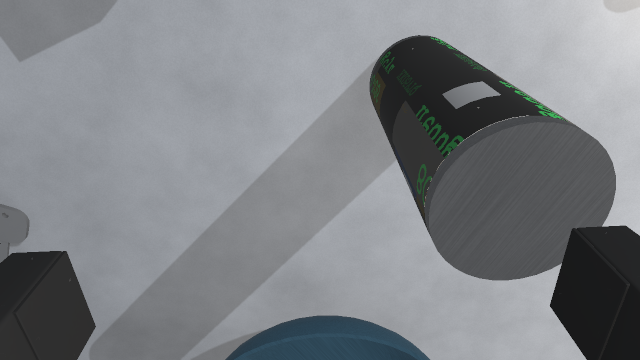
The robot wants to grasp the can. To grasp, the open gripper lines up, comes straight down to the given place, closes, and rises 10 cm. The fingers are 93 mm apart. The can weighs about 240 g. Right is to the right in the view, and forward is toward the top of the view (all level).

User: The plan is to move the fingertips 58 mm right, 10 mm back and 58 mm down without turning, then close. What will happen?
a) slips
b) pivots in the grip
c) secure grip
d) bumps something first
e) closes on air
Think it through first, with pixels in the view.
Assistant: Open fingertips: (350, 187) and (632, 174)
Their height above the table: 115 mm
Way in: clear.
The fingers overlap it by 19 mm from their tips.
Width at the pads: 52 mm
Once gripped, the pads press on it head-on.
Weight: about 240 g
Center of mass: (451, 126), 1 mm horizontally from the middle of where it's gripped
The pads can hold that.
Answer: c
